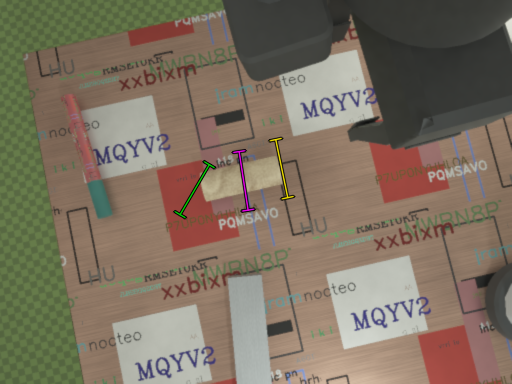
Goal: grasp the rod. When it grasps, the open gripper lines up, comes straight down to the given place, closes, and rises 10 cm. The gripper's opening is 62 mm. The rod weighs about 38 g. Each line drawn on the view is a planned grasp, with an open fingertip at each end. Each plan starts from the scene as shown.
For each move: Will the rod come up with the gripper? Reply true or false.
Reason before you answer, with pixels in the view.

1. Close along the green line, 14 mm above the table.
Open fingertips: (180, 214) and (209, 164)
Way in: clear.
The fingers overlap it by 17 mm from their tips.
They only catch its edge, so the first finger pushes it aside.
Answer: false

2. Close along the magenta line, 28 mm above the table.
Open fingertips: (239, 151) and (248, 210)
Way in: clear.
The fingers overlap it by 3 mm from their tips.
They meet a corner or a slope.
That's too steep for friction to hold.
Answer: false
